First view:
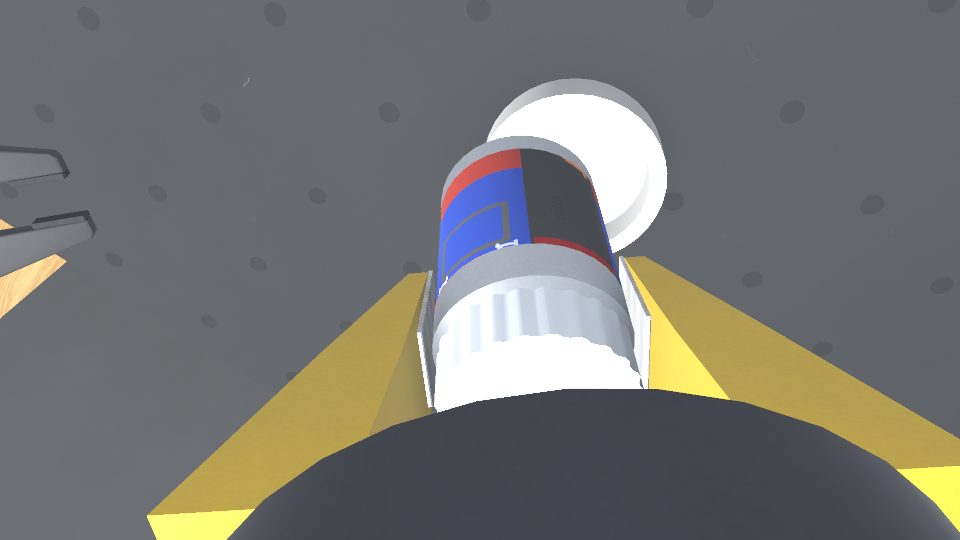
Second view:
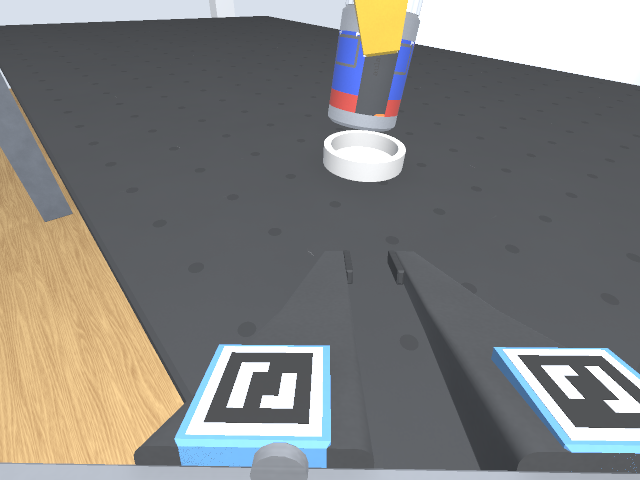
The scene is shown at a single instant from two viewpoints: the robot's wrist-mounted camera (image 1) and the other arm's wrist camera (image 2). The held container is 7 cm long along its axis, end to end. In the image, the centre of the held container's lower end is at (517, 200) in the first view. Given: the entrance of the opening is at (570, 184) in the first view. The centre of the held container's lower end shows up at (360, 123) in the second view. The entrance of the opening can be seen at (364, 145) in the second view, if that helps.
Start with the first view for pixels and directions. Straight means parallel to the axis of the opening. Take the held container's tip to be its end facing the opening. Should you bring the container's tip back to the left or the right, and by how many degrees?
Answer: The right, 8°

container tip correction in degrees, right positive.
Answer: 8

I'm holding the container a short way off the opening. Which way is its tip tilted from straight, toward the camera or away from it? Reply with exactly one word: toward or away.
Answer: toward

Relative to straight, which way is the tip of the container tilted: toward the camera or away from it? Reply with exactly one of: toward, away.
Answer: toward

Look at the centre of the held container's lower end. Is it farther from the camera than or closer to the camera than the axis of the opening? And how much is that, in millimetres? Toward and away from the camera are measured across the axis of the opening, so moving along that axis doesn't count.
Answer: closer, 4 mm

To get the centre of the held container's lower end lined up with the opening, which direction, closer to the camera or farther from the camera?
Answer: farther

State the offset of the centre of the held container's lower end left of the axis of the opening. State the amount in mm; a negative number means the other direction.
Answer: 15
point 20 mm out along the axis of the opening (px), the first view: (569, 218)
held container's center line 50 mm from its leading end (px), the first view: (531, 331)
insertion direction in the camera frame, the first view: [0.12, -0.58, 0.81]
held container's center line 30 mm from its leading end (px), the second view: (370, 69)
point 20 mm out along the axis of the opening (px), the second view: (368, 115)
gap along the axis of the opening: 20 mm
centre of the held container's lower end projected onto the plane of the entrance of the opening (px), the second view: (357, 153)
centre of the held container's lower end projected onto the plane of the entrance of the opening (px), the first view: (523, 168)

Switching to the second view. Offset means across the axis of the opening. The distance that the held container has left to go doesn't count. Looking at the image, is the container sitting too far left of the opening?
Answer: Yes

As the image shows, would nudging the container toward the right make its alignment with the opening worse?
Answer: No
